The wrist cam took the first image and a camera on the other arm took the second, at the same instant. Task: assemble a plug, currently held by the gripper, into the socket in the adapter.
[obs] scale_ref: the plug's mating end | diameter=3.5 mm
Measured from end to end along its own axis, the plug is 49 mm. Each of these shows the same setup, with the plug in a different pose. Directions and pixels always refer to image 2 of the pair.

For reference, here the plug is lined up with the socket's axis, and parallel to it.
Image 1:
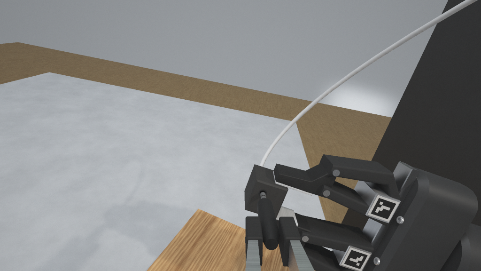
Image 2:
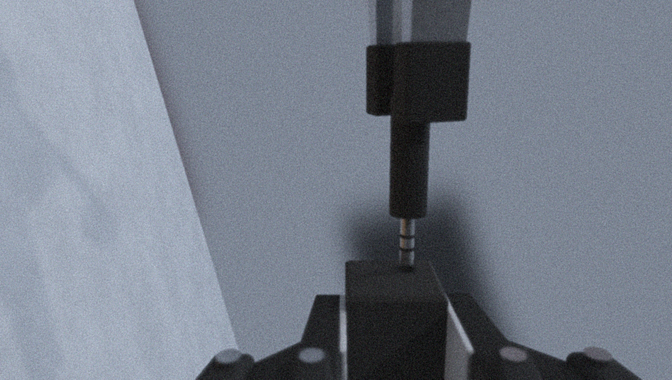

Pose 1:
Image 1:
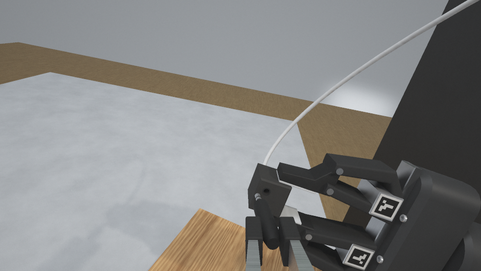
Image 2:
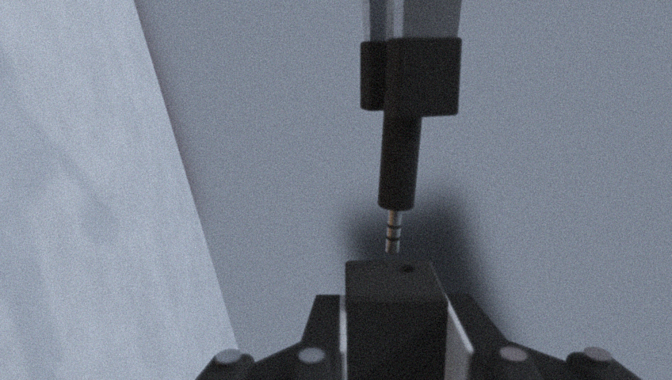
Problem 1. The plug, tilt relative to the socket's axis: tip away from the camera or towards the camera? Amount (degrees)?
4 degrees away

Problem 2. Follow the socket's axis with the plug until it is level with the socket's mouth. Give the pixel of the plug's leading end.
(391, 260)

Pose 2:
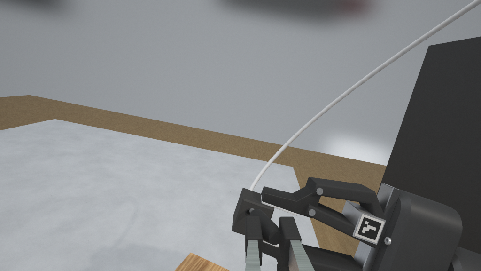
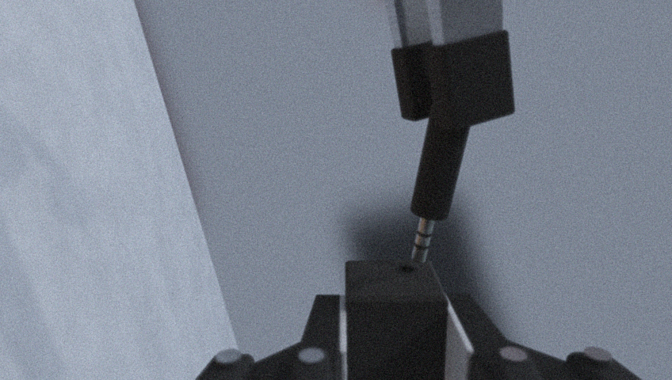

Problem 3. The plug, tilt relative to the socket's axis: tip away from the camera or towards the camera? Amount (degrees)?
7 degrees away

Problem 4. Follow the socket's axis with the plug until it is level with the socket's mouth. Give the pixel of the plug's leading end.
(417, 270)

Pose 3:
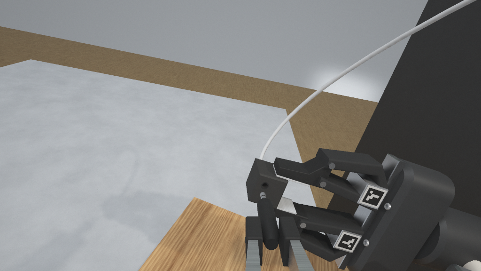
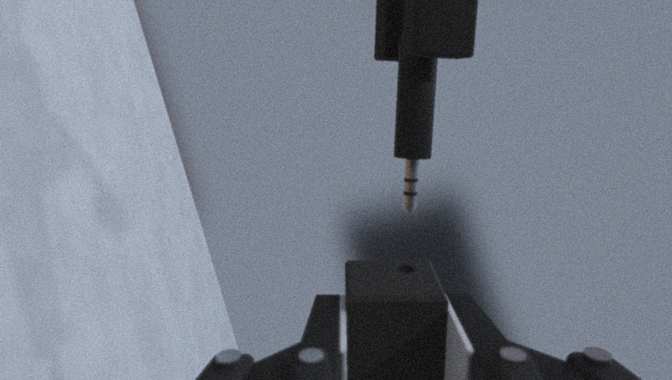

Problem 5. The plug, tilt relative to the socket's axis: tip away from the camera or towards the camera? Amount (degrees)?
4 degrees towards

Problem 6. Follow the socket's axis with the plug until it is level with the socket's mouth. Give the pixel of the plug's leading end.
(407, 262)
